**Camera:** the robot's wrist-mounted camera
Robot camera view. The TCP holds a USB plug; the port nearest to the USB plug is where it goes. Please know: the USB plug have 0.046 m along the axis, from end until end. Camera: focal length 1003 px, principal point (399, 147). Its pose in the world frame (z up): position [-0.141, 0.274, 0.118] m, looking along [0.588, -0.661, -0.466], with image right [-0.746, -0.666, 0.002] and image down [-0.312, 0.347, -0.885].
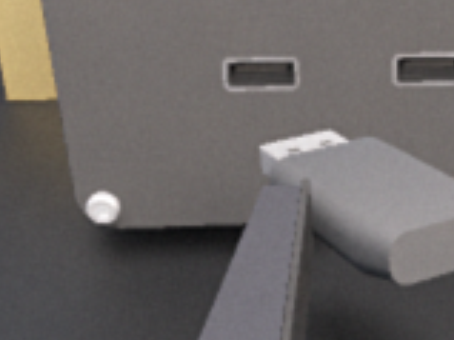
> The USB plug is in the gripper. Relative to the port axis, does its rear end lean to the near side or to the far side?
Near side

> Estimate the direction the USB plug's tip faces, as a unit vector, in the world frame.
[0.93, -0.33, -0.18]

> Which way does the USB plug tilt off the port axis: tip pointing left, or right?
Left

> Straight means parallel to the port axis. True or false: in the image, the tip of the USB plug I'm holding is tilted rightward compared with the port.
False

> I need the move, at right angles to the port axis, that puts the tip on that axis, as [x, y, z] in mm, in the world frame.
[5.1, 5.3, -2.0]

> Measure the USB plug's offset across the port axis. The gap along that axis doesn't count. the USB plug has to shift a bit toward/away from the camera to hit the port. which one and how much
away, 2.9 mm

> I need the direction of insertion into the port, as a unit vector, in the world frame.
[0.72, -0.70, 0.00]

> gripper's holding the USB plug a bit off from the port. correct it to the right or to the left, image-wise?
to the left
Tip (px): (296, 151)
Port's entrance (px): (261, 74)
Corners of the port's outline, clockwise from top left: (226, 62), (294, 60), (295, 85), (228, 87)
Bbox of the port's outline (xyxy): [226, 60, 295, 87]
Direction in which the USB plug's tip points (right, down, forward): [-0.47, -0.24, 0.85]
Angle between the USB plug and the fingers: 33 degrees
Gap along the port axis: 3.51 cm
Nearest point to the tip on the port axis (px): (249, 163)
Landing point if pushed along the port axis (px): (300, 63)
